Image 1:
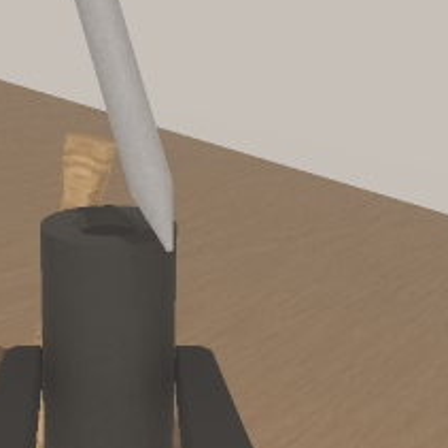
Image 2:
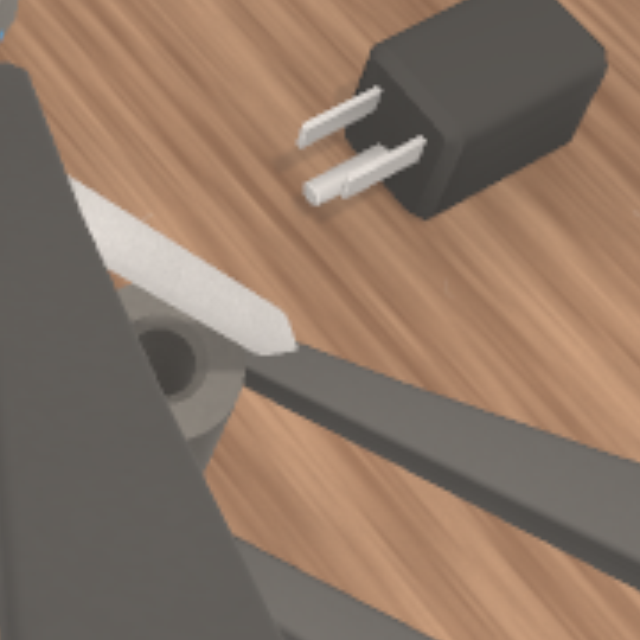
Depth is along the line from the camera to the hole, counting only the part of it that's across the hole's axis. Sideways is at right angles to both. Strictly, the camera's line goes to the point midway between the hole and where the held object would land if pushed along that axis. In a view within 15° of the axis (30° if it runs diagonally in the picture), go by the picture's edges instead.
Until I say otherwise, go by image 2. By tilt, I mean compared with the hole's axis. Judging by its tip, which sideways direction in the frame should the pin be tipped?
Left
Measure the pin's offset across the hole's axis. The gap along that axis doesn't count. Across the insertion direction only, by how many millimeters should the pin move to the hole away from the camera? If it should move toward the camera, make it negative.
-5.5 mm
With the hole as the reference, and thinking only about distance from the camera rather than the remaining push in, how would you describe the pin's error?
Further from the camera than the target
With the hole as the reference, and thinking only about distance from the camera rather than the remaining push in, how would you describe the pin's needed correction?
Closer to the camera
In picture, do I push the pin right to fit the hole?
No
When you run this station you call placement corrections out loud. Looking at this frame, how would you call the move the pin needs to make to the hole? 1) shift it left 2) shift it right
1
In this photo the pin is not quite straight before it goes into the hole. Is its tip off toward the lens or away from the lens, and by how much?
Away from the lens, 17.2°
